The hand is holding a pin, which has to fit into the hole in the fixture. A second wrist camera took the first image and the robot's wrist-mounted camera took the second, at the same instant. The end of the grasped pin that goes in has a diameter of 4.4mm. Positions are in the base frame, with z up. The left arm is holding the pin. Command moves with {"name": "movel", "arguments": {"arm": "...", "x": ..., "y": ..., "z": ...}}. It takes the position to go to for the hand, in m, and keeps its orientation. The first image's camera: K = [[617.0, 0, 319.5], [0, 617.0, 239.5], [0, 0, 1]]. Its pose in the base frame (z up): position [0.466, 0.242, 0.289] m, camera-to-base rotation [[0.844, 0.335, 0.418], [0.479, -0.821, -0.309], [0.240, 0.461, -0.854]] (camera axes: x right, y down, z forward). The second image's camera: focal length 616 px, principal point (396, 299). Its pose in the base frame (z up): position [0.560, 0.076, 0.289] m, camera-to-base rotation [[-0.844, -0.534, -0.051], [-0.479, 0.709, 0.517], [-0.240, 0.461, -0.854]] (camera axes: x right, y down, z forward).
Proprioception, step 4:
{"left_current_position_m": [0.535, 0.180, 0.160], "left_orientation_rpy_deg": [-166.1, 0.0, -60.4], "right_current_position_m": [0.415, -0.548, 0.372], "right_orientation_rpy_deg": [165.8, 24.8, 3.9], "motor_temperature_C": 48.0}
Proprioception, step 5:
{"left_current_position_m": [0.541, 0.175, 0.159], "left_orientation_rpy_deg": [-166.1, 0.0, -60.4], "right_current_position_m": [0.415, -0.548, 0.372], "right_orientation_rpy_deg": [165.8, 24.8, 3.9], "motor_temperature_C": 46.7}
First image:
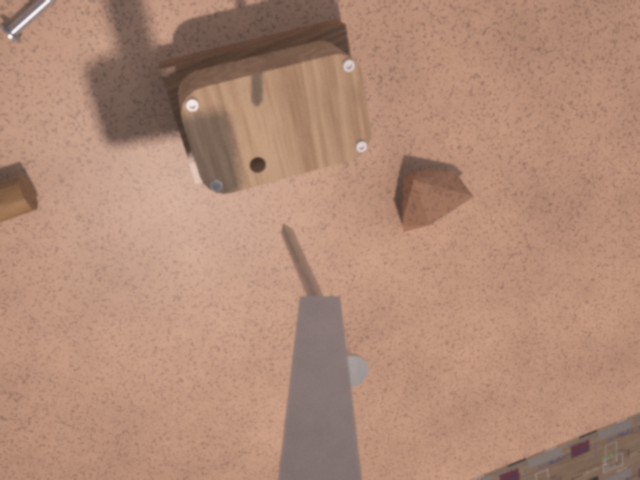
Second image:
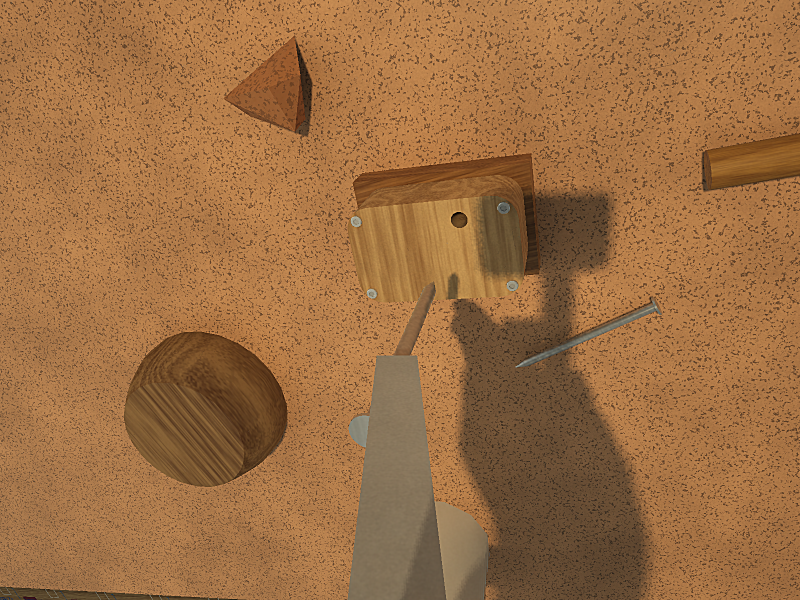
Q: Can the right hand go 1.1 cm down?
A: {"name": "movel", "arguments": {"arm": "right", "x": 0.415, "y": -0.548, "z": 0.361}}

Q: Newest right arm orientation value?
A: [165.8, 24.8, 3.9]
